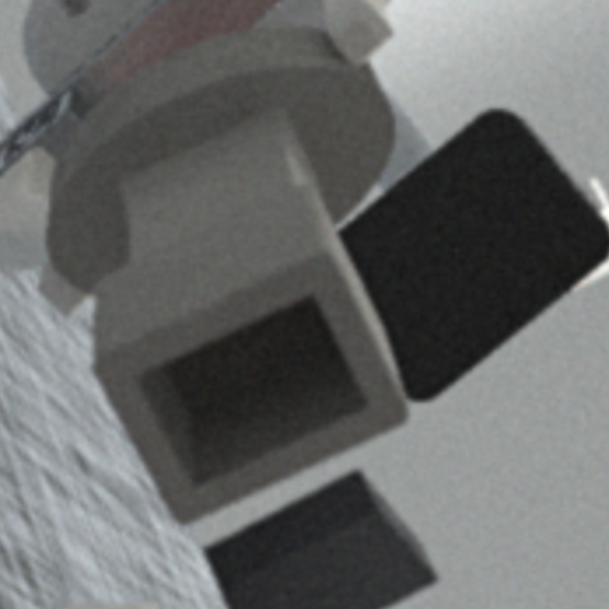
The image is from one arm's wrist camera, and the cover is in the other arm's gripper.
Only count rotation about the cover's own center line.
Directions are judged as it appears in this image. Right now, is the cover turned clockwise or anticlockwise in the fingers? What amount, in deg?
16° clockwise
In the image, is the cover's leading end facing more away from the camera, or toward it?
Toward
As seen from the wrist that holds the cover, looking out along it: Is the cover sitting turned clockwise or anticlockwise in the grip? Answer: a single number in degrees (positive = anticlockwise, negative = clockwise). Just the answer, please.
+16
